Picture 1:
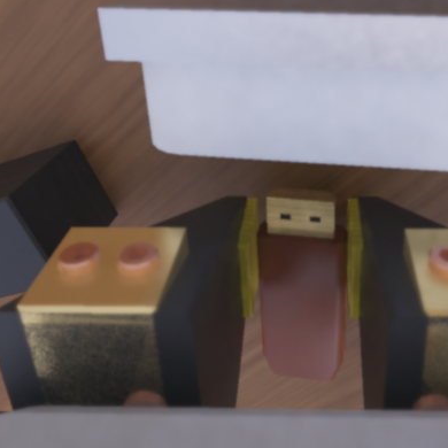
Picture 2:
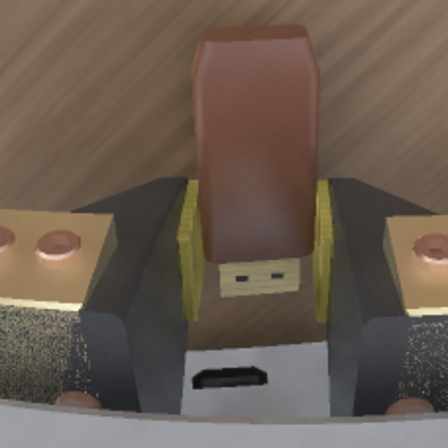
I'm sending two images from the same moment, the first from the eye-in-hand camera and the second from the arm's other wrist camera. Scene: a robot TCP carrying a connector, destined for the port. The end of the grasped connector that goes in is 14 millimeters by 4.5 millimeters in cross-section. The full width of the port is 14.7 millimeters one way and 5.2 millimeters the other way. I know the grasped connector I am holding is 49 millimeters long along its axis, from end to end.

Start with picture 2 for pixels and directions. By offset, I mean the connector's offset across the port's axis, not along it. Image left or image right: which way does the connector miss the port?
Image right

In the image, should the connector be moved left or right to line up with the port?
Left

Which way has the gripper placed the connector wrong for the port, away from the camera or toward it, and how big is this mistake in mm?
Away from the camera, 3.7 mm.

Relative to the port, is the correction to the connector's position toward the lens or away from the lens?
Toward the lens
